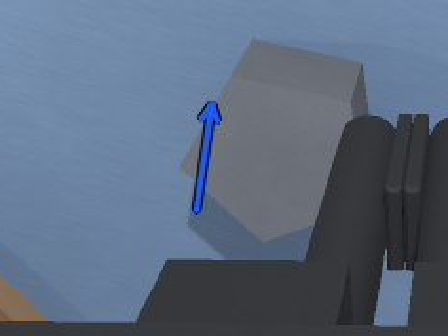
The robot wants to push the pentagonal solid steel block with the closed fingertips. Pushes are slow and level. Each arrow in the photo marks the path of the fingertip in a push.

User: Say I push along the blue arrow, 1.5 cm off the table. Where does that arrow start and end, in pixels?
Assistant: From (196, 209) to (211, 104)

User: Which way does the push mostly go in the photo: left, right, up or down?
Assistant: up

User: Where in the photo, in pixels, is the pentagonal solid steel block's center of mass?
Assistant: (286, 137)

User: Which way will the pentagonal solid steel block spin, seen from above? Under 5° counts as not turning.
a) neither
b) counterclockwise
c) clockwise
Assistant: c
